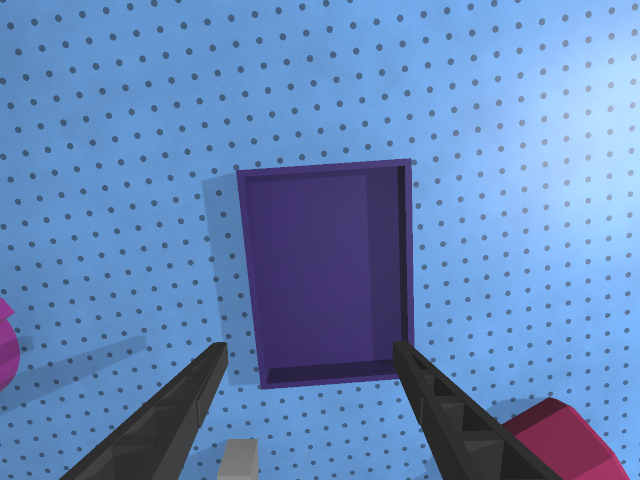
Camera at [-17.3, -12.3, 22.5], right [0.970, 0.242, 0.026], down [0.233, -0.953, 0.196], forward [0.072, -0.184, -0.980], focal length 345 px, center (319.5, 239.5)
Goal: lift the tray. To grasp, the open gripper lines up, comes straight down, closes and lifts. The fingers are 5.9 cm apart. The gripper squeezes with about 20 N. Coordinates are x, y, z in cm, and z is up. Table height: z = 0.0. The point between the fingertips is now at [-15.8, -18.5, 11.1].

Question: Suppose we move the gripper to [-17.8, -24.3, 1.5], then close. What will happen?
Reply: It's held firmly, and lifts cleanly.
